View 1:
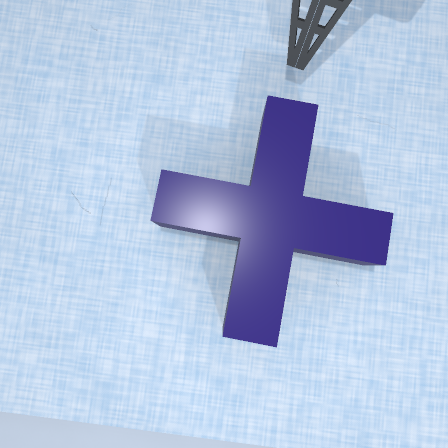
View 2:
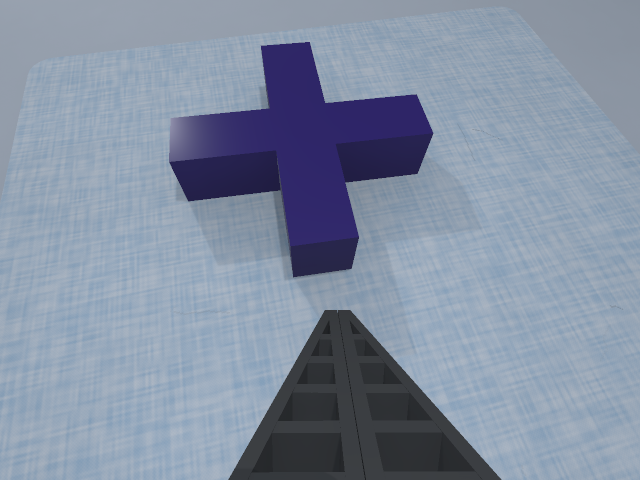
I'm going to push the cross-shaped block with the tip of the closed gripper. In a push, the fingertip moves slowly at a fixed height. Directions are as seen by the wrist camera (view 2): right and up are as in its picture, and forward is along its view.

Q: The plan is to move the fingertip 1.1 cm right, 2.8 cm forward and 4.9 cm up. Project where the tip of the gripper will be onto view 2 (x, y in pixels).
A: [359, 194]

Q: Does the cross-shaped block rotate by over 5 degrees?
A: Yes.

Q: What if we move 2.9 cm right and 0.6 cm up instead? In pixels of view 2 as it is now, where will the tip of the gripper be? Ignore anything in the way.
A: [415, 301]

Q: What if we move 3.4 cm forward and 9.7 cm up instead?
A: [333, 93]
